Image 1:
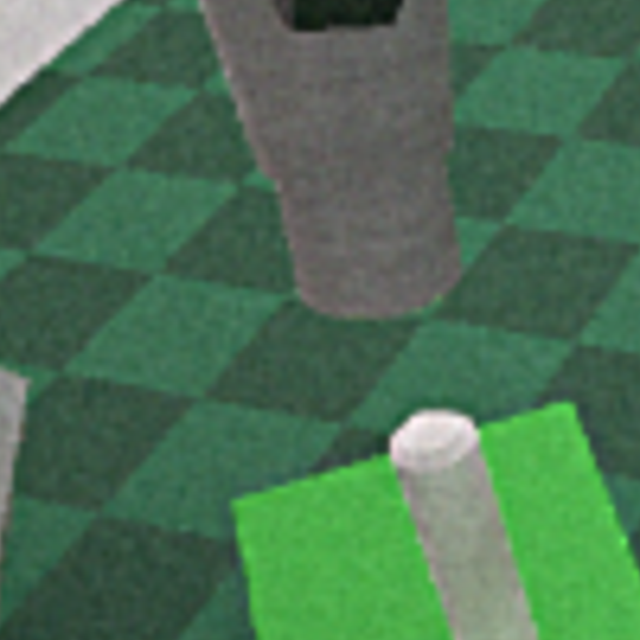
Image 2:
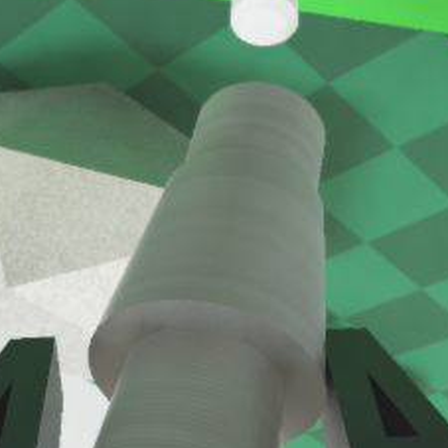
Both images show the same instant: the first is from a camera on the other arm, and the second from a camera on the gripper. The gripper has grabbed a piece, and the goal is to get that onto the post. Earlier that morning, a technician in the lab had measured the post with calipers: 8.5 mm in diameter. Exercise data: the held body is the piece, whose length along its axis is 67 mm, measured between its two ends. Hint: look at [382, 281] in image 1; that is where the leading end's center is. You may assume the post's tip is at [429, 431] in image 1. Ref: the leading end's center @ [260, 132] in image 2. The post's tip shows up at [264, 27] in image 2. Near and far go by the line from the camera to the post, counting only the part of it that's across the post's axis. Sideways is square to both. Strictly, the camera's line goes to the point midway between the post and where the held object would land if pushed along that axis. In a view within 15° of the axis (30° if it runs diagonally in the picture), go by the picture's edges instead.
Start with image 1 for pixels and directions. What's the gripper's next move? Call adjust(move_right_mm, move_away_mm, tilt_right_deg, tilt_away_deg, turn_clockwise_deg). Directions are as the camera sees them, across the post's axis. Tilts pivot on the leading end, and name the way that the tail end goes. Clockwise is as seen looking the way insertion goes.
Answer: adjust(-0.1, 0.0, -6, -8, 0)
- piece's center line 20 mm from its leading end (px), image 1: [340, 68]
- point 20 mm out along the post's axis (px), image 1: [375, 264]
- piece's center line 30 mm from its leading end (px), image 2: [214, 337]
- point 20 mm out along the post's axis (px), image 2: [260, 146]
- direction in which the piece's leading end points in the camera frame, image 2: [0.23, -0.67, 0.71]
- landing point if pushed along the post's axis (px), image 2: [264, 26]
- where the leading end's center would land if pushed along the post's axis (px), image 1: [430, 431]
